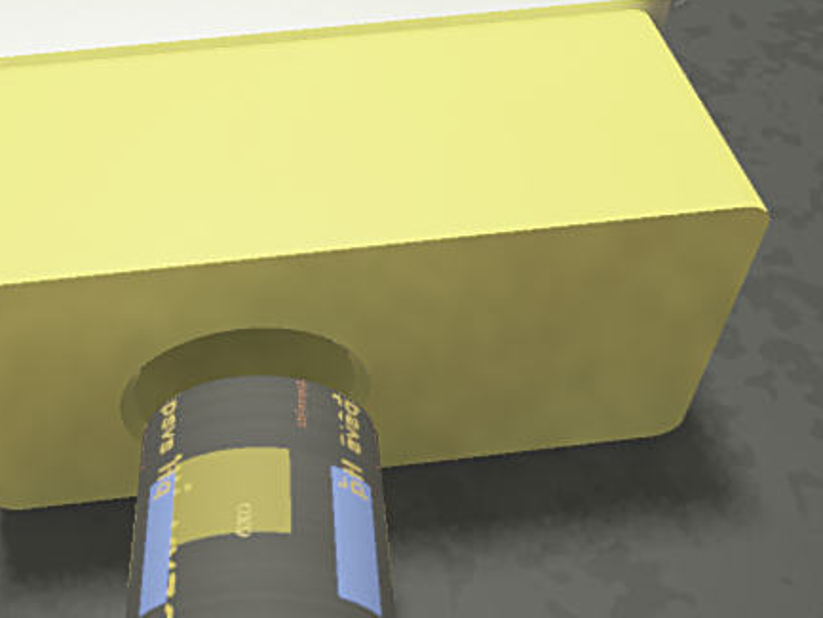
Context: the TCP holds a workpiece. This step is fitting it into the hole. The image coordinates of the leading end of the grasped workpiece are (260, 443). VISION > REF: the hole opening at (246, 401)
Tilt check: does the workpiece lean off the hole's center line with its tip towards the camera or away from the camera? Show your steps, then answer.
If it were straight, the workpiece would be seen about 62° from end-on
It's seen about 59° from end-on
Its tail end leans 62 - 59 = 3° towards the camera, so its tip points away from the camera
Answer: Away

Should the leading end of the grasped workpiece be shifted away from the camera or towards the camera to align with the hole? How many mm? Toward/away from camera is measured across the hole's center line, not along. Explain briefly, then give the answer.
Tip at (260, 443), hole at (246, 401)
Gap along the axis ≈ 9.4 mm
Pushed straight in, it lands at (253, 383)
Its miss has a component of 16.9 px towards the camera
Scale that way ≈ 3.64 px/mm
Offset = 16.9 / 3.64 = 4.6 mm
Answer: Away, 4.6 mm
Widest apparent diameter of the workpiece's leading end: 234 px
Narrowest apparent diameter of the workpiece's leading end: 130 px
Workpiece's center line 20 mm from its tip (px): (260, 588)
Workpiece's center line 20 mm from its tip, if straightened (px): (276, 591)
